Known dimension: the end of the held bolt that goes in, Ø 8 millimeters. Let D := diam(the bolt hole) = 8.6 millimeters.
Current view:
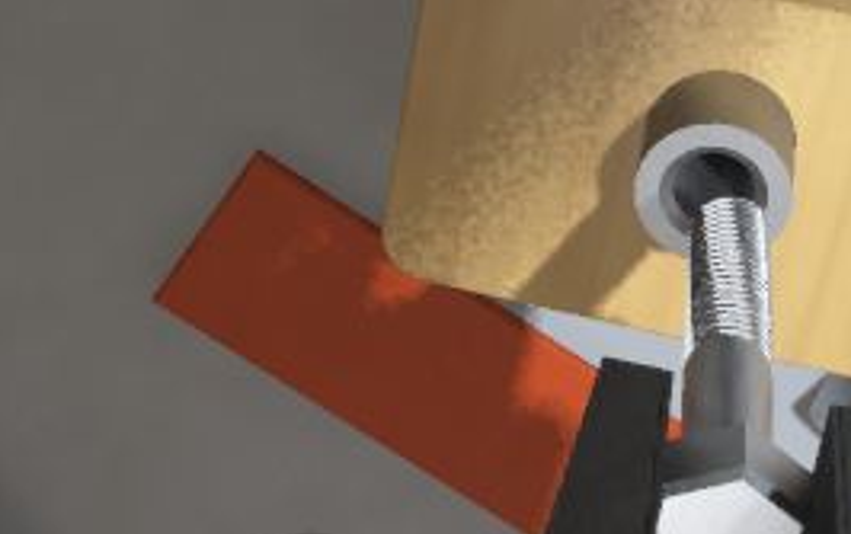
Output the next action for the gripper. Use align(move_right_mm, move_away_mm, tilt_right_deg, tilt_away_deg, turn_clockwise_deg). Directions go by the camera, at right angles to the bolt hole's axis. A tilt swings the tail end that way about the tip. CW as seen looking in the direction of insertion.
align(-2.1, 4.0, -2, 0, 0)
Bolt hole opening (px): (713, 195)
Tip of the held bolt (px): (730, 230)
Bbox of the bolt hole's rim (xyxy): [672, 158, 754, 231]
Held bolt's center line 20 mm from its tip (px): (728, 337)
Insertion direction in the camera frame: [0.11, -0.49, 0.87]
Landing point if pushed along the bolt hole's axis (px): (737, 163)
